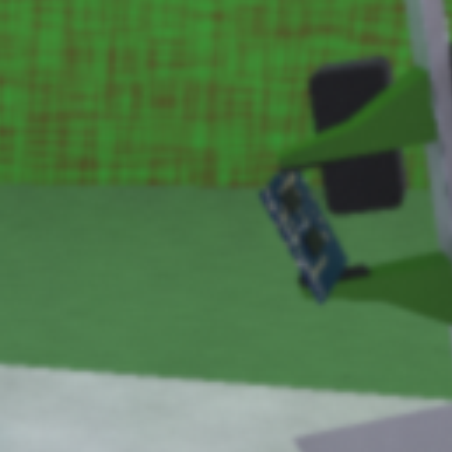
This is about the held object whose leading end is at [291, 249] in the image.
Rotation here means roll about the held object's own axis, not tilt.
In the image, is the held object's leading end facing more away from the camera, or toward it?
toward
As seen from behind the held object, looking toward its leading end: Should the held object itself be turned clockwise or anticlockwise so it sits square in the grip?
anticlockwise
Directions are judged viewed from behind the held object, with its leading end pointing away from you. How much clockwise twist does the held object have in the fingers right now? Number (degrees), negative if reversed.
19
